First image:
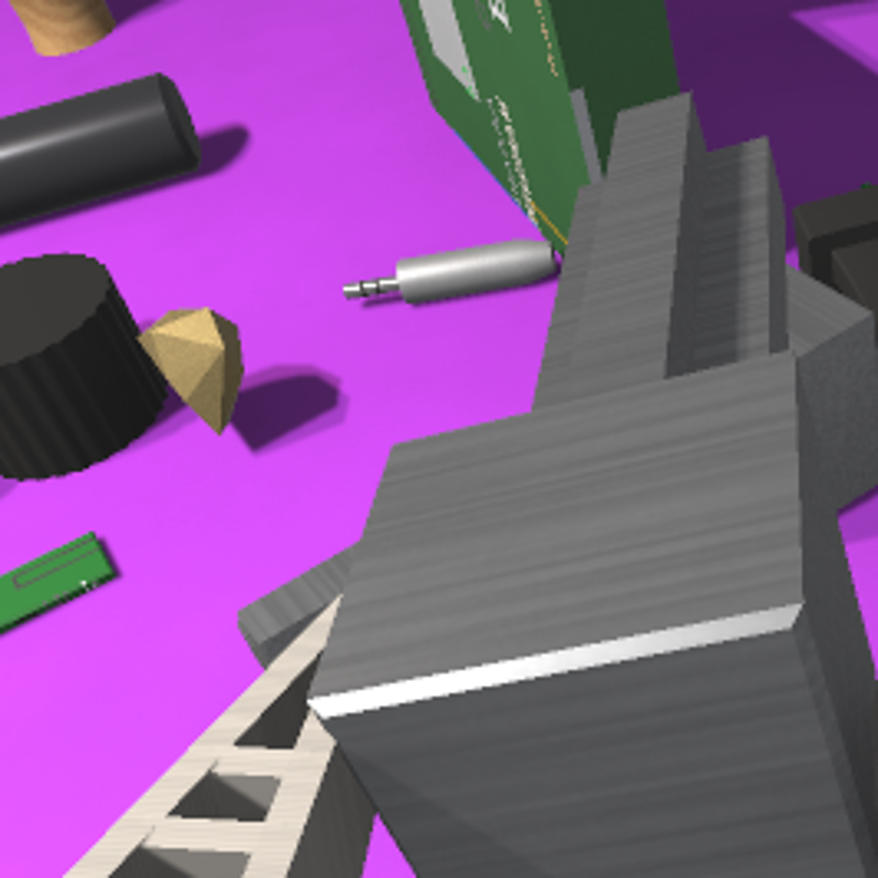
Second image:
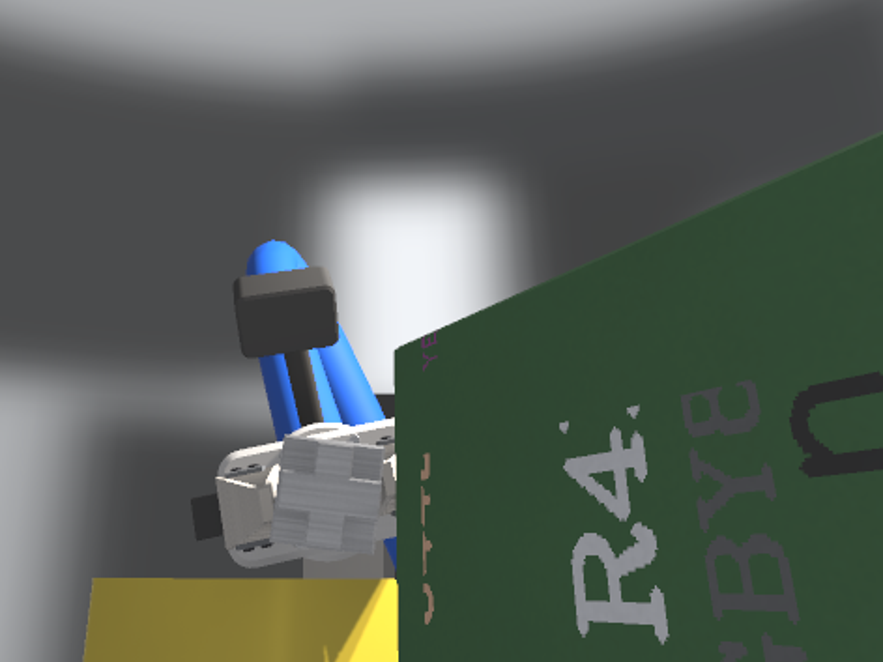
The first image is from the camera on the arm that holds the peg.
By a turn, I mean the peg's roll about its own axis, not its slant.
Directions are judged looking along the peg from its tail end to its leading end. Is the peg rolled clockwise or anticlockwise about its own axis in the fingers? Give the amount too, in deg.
Anticlockwise, 18°
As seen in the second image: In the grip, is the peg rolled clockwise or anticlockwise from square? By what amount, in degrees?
Clockwise, 18°
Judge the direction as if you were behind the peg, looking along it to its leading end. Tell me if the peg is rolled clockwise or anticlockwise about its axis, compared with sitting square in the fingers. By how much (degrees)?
Anticlockwise, 18°
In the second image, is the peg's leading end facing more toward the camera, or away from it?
Toward
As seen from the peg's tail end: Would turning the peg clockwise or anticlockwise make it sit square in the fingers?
Clockwise
